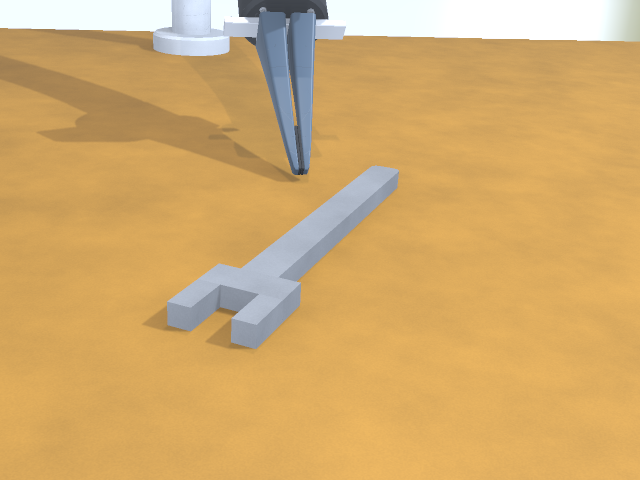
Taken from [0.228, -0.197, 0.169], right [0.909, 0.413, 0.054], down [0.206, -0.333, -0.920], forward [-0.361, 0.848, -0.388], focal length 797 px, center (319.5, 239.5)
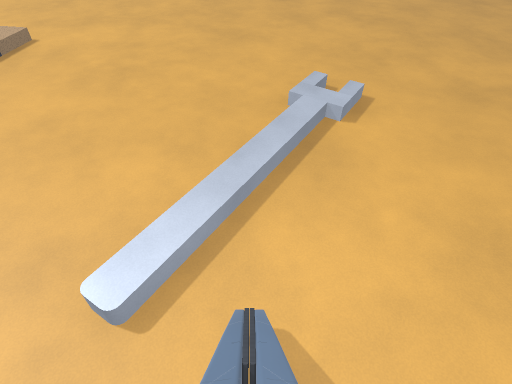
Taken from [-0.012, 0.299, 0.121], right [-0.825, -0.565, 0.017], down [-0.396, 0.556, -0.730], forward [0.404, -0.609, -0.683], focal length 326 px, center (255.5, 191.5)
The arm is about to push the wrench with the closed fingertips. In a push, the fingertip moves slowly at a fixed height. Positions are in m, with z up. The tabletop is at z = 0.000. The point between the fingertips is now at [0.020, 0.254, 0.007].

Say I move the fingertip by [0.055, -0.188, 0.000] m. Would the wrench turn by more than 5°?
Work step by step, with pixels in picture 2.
The push goes from [249, 318] to [330, 88].
In picture 2, it goes mostly up.
The center of mass is at [271, 145].
The push's line passes right of the center of mass.
Pushing up, right of the center of mass, turns it counterclockwise.
Answer: Yes

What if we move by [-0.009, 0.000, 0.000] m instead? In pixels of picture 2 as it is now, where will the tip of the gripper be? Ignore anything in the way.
[271, 333]
